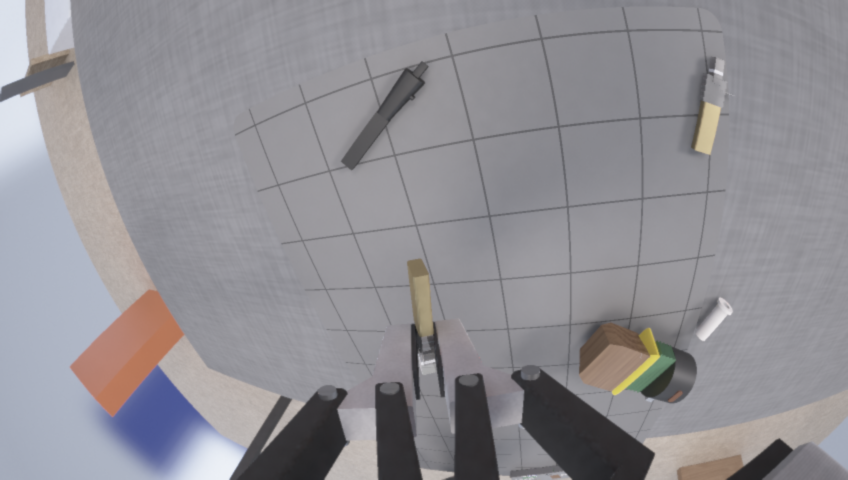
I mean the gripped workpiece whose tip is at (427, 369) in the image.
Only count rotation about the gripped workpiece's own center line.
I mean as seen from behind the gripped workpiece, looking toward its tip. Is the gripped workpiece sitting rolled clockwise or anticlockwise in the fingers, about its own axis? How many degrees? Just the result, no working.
10.0 degrees anticlockwise
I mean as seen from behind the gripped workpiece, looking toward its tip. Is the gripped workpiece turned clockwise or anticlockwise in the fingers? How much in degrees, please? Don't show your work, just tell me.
10.0 degrees anticlockwise
